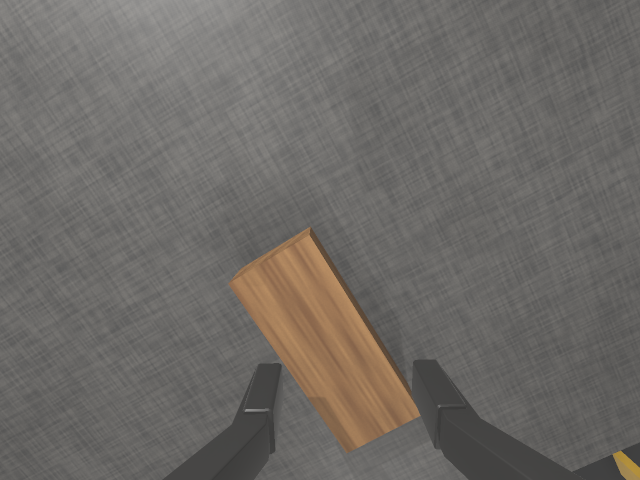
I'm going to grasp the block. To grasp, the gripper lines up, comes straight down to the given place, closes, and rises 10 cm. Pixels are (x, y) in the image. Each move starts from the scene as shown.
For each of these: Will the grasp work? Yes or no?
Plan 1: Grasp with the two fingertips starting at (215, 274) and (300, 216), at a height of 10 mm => No
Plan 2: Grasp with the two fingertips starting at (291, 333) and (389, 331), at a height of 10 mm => No
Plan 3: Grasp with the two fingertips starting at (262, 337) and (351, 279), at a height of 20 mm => Yes
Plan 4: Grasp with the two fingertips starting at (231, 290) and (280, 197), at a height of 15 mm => No
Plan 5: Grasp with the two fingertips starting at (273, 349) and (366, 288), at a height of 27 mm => No
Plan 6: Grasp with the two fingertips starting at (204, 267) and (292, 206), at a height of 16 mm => No
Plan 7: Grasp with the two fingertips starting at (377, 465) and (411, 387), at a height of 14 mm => No
